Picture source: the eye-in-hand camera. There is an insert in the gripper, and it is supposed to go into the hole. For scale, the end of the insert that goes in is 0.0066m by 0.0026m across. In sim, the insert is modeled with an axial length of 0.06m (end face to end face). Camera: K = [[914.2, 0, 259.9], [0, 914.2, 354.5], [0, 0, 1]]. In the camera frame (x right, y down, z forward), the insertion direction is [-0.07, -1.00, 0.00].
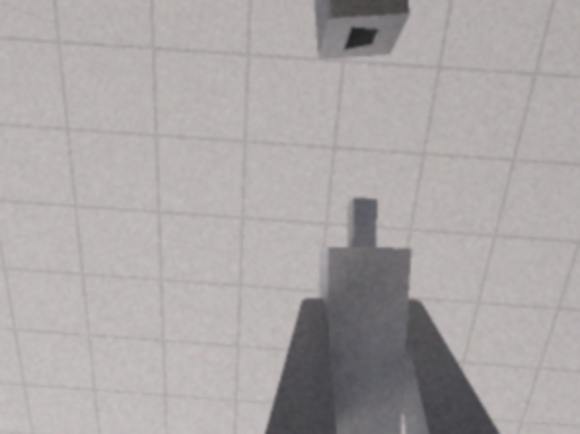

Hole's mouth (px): (361, 37)
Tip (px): (362, 200)
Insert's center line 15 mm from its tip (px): (360, 340)
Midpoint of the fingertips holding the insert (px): (359, 310)
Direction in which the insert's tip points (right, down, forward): [0.01, -1.00, -0.08]
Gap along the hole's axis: 16.8 mm
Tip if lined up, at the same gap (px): (373, 197)
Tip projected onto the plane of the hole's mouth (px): (351, 42)
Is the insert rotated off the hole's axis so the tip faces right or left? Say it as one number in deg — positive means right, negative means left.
5.3
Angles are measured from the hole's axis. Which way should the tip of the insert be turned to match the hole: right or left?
Left
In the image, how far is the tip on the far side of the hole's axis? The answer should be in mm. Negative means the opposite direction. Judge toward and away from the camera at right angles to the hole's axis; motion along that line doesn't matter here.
1.1
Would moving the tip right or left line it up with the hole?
Right
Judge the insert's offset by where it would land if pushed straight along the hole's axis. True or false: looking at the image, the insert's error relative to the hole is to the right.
False
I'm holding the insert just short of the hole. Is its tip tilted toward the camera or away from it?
Toward the camera.
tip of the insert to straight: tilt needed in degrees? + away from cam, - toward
+3.9°
